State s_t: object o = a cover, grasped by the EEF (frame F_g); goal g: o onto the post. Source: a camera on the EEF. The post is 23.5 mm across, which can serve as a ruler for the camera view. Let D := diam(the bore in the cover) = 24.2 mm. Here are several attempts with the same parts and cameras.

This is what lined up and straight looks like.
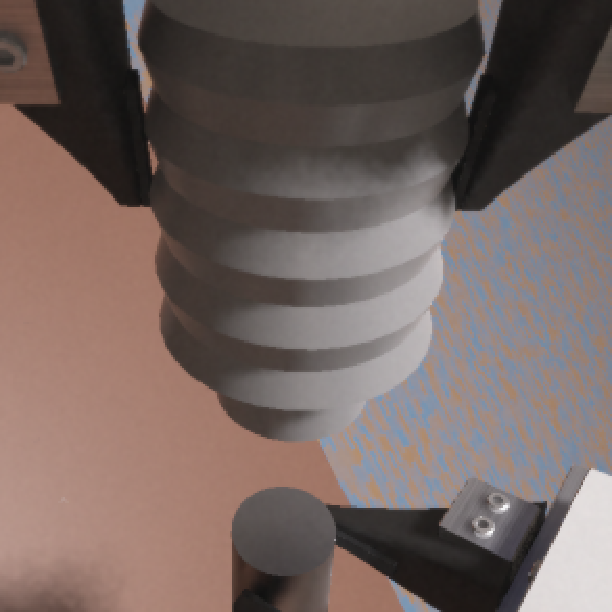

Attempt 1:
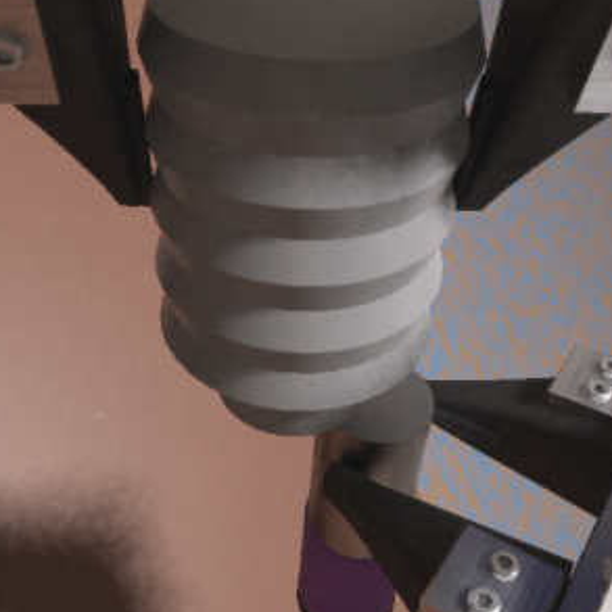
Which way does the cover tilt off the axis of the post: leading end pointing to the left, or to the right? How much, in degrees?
0°
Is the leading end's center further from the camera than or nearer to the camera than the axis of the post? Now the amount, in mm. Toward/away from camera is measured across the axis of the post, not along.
nearer, 6.5 mm
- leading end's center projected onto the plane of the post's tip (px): x=289, y=410

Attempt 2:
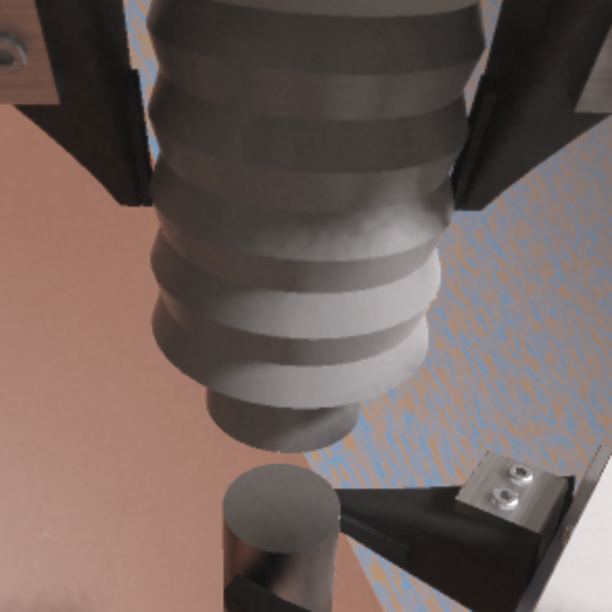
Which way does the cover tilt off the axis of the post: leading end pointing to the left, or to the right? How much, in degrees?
left, 2°
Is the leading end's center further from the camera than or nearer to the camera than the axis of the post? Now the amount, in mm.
further, 2.0 mm
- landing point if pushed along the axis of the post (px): x=279, y=497

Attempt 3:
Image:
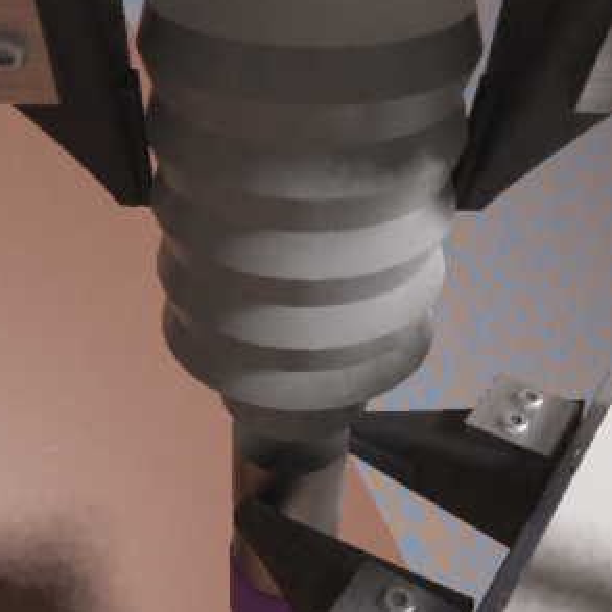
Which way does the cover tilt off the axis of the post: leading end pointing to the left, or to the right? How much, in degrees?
right, 1°
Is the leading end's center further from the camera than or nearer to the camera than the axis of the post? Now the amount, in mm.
nearer, 0.1 mm
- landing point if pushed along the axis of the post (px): x=291, y=428

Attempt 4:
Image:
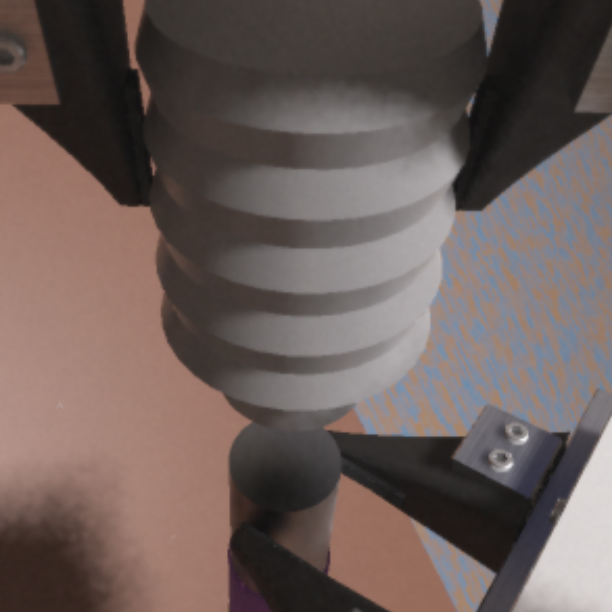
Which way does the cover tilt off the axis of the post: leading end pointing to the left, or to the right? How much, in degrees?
0°
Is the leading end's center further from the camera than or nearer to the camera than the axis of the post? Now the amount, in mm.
further, 6.0 mm
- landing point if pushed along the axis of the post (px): x=287, y=436

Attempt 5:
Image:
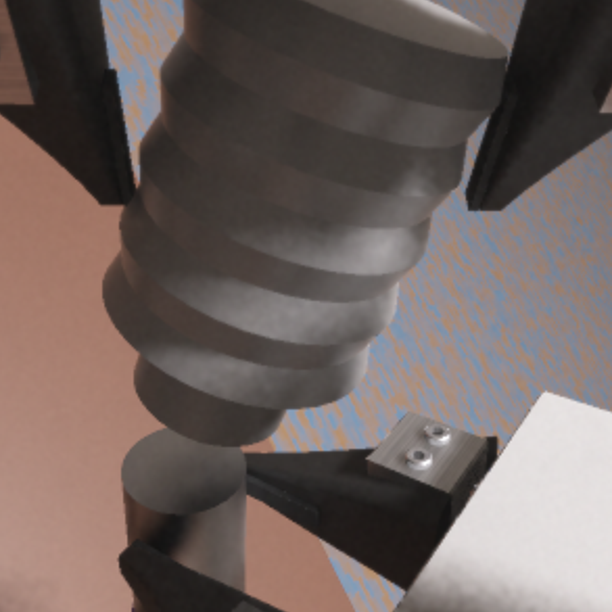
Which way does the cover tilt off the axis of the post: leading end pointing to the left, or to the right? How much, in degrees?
left, 17°
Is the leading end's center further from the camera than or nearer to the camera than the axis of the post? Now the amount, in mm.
further, 4.3 mm
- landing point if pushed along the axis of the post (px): x=210, y=449

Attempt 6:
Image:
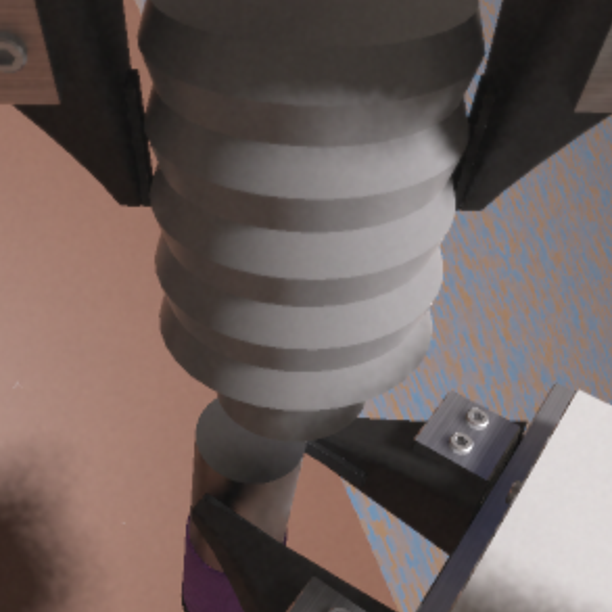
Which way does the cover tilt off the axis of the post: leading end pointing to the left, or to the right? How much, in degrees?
right, 6°
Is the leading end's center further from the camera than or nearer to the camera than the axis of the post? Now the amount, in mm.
nearer, 1.8 mm
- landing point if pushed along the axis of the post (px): x=279, y=447

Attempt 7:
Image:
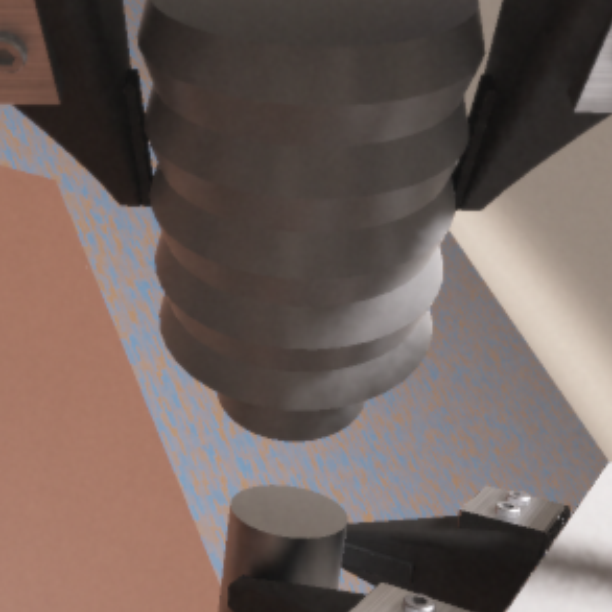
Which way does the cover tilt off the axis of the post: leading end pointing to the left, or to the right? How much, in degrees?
right, 3°
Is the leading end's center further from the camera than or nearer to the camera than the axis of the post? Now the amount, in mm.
nearer, 3.7 mm
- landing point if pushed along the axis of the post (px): x=275, y=516
